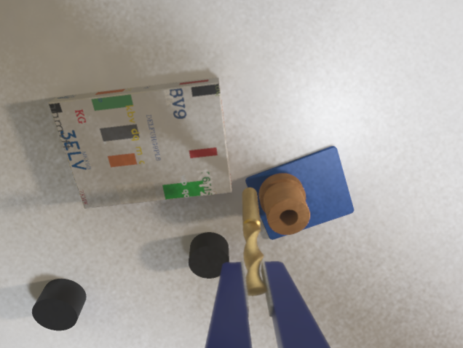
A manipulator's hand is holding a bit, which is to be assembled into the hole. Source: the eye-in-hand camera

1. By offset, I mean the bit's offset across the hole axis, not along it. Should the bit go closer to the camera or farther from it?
Farther

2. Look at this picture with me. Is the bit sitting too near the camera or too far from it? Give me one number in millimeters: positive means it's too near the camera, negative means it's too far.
+22.4 mm
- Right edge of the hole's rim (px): (298, 215)
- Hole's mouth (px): (288, 217)
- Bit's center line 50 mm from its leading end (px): (252, 243)
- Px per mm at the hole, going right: 1.7

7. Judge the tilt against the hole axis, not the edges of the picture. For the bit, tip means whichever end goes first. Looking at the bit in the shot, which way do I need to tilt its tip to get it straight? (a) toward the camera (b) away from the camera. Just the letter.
a
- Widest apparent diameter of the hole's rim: 19 px
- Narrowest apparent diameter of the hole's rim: 16 px
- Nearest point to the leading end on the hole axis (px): (289, 219)
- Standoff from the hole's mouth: 1.7 mm
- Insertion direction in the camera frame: [-0.02, -0.47, 0.88]

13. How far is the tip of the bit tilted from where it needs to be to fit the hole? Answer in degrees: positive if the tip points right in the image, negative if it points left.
+2°
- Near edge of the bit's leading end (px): (248, 188)
